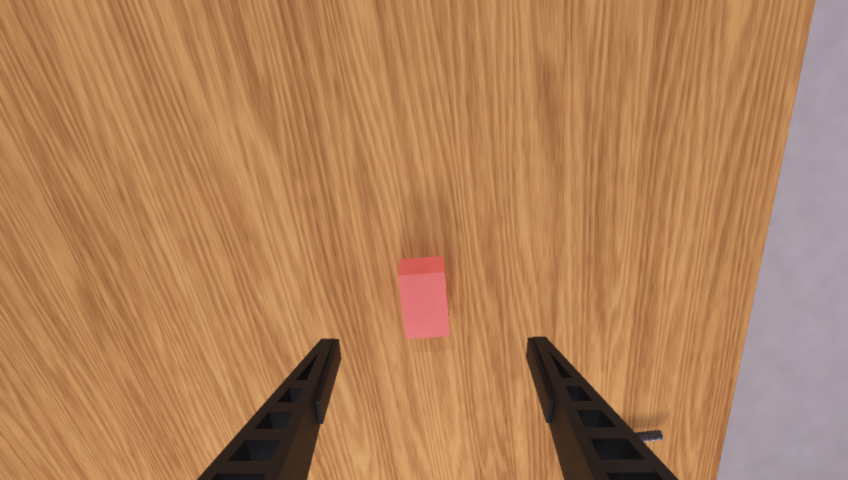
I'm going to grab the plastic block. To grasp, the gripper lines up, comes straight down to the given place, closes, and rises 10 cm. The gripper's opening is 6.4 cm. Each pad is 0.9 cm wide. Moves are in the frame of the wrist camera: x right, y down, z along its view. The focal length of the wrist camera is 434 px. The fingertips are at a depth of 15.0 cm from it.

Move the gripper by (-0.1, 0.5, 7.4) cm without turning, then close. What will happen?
It's held firmly, and lifts cleanly.

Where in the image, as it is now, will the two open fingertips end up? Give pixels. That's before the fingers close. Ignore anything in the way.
(366, 321) and (490, 320)
